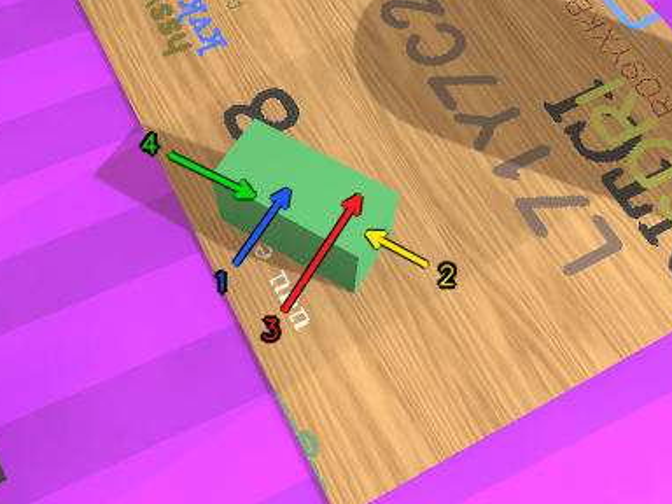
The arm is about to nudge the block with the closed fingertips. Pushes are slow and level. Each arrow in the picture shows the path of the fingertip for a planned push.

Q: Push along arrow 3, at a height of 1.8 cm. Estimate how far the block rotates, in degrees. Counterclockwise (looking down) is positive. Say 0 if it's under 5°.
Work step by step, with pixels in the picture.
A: The push goes from [284, 309] to [358, 197].
In the picture, it goes mostly up.
The center of mass is at [304, 207].
The push's line passes right of the center of mass.
Pushing up, right of the center of mass, turns it counterclockwise.
Answer: 46
